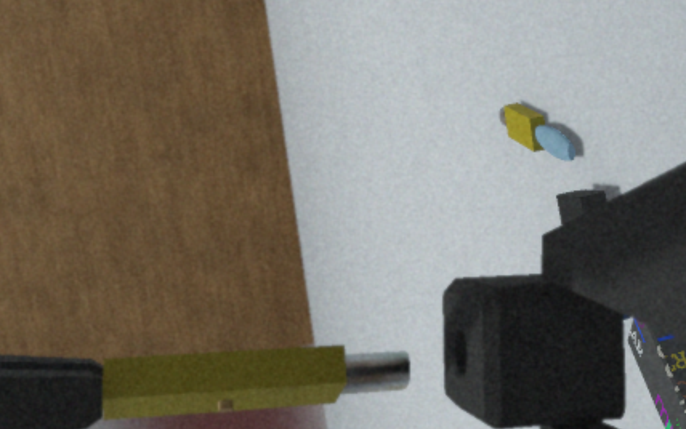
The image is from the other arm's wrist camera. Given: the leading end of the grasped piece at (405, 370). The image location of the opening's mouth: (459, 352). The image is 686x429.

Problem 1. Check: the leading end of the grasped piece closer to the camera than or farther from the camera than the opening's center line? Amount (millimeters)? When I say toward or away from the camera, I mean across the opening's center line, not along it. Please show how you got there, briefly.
Tip at (405, 370), opening at (459, 352)
Gap along the axis ≈ 4.0 mm
Pushed straight in, it lands at (437, 368)
Its miss has a component of 22.0 px farther from the camera
Scale that way ≈ 1.85 px/mm
Offset = 22.0 / 1.85 = 11.9 mm
Final answer: Farther, 11.9 mm

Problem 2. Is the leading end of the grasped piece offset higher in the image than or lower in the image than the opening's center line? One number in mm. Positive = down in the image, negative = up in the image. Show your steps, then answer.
Tip at (405, 370), opening at (459, 352)
Gap along the axis ≈ 4.0 mm
Pushed straight in, it lands at (437, 368)
Its miss has a component of 13.7 px down in the image
Scale that way ≈ 8.45 px/mm
Offset = 13.7 / 8.45 = 1.6 mm
Final answer: 1.6

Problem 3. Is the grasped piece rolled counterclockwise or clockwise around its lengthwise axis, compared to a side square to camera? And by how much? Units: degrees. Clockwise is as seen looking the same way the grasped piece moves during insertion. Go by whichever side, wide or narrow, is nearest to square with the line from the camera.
Counterclockwise, 14°

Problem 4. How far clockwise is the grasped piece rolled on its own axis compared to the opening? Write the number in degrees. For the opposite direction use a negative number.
-21

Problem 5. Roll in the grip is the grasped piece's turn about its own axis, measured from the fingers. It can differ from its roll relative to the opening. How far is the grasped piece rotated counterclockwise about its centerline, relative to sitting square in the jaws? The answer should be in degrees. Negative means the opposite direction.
21

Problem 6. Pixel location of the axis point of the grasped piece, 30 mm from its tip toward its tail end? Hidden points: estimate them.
(152, 386)

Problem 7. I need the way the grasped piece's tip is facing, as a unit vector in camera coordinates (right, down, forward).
[0.95, 0.02, 0.32]

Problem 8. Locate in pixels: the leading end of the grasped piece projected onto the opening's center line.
(425, 355)
